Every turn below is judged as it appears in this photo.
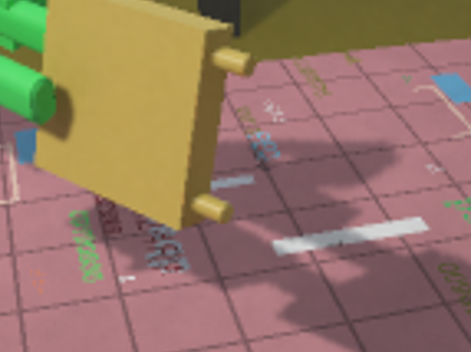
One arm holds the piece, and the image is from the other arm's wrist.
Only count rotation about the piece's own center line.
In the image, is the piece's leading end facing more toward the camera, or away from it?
toward

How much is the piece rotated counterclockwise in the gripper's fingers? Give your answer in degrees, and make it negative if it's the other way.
-20

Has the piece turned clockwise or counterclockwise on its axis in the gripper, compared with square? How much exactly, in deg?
20° clockwise
